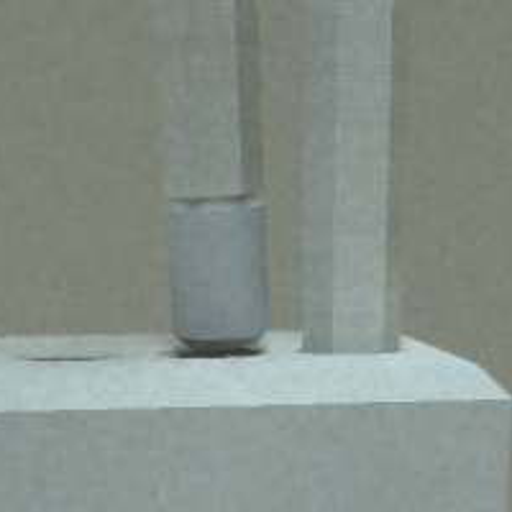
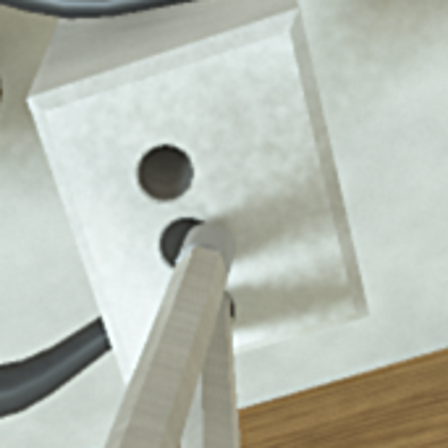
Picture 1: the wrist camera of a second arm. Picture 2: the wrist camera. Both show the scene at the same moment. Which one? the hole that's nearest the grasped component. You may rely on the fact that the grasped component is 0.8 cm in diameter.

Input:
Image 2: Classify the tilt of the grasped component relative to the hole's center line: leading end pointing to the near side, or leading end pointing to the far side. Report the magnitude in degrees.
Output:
far side, 1°
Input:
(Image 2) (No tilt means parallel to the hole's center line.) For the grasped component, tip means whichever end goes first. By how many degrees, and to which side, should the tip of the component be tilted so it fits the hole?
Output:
7° to the left
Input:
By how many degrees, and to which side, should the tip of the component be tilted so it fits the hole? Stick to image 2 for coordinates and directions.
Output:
7° to the left
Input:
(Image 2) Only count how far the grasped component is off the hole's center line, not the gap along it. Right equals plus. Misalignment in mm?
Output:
3.6 mm
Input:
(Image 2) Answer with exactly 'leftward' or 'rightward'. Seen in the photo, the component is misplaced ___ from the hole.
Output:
rightward
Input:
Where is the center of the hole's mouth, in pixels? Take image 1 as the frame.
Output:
[211, 352]
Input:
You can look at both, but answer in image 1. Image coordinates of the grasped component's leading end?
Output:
[221, 342]
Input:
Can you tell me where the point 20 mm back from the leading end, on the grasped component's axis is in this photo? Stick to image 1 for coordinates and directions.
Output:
[207, 70]
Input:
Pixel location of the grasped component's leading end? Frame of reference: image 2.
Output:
[210, 245]
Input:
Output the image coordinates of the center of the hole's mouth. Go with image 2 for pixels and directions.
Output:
[186, 245]
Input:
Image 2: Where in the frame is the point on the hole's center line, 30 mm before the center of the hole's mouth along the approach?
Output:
[186, 319]
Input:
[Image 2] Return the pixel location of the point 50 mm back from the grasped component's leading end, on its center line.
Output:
[165, 379]
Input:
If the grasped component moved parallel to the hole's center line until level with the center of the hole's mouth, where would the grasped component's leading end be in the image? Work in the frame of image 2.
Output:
[210, 244]
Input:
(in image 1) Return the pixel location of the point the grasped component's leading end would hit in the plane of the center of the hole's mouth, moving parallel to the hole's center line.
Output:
[222, 349]
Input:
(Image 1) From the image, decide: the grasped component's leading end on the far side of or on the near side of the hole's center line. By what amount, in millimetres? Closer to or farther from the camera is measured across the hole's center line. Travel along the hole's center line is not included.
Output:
far side, 3.6 mm
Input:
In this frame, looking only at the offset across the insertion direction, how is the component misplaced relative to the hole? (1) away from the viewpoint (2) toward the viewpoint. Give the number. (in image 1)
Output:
1
